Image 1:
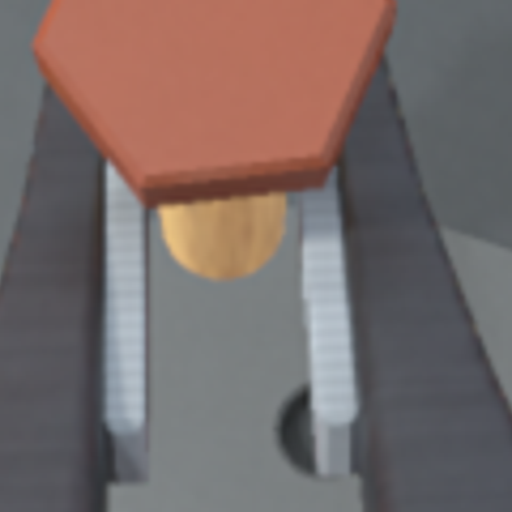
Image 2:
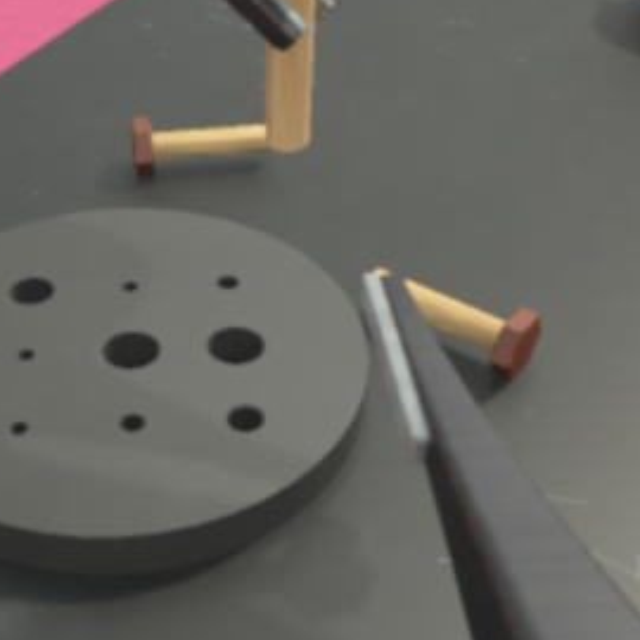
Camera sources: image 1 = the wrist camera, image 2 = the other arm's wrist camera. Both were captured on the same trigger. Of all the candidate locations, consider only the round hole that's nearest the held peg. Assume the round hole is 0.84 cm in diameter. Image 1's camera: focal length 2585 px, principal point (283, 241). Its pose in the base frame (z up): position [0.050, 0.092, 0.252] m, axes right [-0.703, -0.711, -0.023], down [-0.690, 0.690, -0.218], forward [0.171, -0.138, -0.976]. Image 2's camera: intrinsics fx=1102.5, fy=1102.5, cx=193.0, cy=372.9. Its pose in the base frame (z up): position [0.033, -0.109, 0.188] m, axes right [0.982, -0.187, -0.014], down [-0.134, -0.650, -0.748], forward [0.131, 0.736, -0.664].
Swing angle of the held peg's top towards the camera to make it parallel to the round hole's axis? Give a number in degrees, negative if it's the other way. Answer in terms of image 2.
-1.8
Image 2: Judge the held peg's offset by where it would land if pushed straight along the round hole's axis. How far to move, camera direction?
4 mm toward the camera.
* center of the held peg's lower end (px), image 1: (223, 219)
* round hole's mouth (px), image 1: (325, 429)
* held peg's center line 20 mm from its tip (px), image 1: (220, 143)
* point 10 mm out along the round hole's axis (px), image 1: (324, 413)
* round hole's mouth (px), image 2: (245, 417)
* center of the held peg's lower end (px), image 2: (286, 139)
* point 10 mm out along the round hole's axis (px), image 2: (245, 385)
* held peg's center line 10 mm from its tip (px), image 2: (288, 92)
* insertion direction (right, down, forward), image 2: [0.01, 0.75, 0.66]
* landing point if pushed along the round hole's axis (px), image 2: (274, 408)
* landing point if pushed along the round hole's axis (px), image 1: (257, 388)
